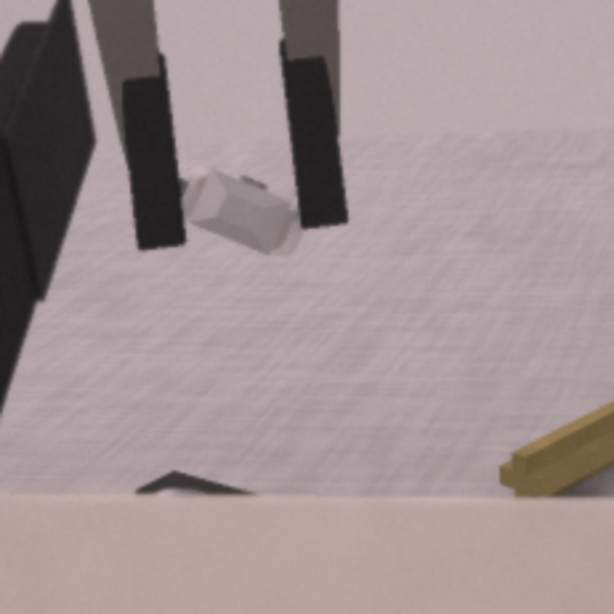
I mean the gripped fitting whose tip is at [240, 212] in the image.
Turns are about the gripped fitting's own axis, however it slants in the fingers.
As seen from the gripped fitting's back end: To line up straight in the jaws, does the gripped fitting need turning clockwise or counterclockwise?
Clockwise
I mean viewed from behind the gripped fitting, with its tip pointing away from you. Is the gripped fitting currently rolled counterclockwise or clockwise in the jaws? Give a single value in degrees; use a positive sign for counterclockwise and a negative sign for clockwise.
+30
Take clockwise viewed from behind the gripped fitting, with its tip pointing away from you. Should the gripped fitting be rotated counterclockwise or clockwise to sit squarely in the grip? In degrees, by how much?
Clockwise, 30 deg
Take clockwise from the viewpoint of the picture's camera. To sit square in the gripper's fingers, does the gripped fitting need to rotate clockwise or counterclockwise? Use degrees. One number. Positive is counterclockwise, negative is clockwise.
+30
